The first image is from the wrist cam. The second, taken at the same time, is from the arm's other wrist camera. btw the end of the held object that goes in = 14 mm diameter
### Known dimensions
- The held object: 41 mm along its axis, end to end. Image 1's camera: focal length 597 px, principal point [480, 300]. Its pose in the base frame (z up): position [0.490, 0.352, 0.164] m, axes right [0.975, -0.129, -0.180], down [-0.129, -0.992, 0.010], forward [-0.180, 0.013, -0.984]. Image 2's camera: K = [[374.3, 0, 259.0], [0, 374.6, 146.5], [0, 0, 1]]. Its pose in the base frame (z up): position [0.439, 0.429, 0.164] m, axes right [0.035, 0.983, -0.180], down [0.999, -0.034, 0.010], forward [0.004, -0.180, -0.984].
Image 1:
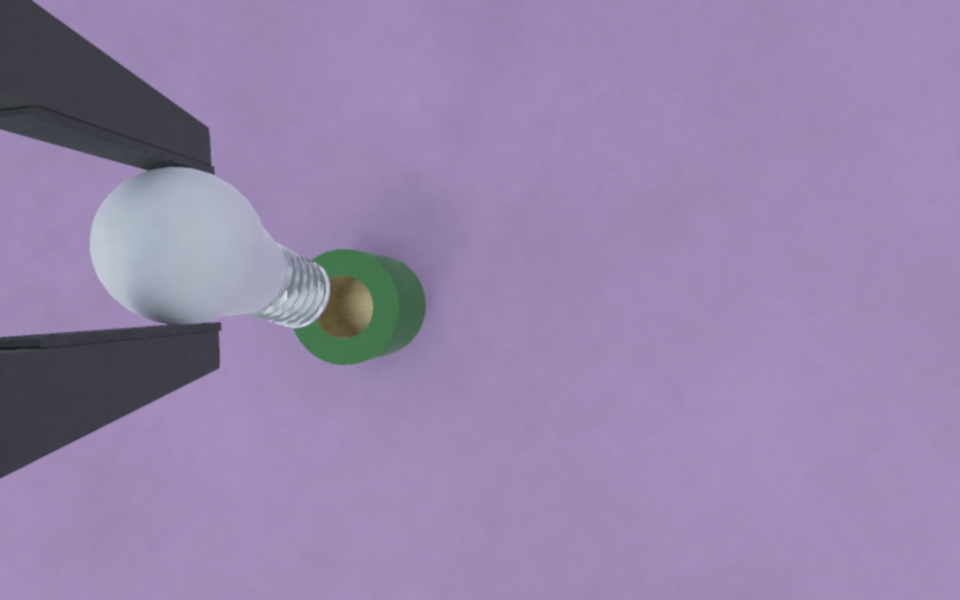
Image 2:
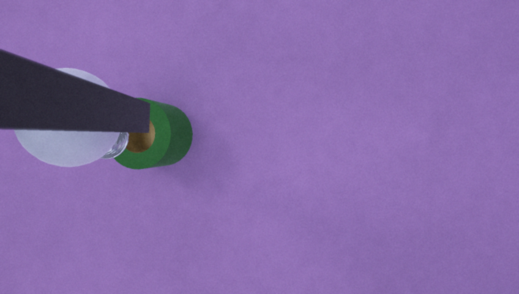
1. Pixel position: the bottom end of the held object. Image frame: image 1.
[302, 294]
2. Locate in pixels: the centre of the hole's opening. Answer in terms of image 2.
[137, 133]
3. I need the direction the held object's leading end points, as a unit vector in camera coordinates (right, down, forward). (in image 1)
[0.35, 0.24, 0.91]
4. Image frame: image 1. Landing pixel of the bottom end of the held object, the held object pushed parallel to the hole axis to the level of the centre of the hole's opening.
[350, 294]
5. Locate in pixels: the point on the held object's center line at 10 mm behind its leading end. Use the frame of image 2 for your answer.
[96, 132]
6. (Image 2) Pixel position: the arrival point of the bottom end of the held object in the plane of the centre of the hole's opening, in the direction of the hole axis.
[143, 139]
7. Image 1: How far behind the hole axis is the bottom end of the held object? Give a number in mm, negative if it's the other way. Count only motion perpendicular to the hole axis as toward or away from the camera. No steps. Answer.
-2
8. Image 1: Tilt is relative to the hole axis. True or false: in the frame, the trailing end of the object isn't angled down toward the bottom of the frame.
True
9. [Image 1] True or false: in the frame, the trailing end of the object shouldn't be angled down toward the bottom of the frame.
False
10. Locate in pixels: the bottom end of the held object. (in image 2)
[107, 138]
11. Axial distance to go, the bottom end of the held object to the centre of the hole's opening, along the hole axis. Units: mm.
24 mm
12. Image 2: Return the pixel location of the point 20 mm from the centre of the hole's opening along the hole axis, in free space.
[106, 132]
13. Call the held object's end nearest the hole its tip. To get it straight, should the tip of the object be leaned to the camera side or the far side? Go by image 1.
Lean it 10° to the far side.
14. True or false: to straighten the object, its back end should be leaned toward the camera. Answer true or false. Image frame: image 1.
true
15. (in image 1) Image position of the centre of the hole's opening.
[343, 307]
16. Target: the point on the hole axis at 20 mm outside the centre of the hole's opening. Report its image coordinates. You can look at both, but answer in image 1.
[303, 309]
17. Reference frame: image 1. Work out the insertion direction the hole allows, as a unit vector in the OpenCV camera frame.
[0.18, -0.01, 0.98]
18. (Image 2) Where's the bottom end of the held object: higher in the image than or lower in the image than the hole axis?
lower
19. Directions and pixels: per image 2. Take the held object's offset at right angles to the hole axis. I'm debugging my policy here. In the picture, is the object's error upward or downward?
Downward
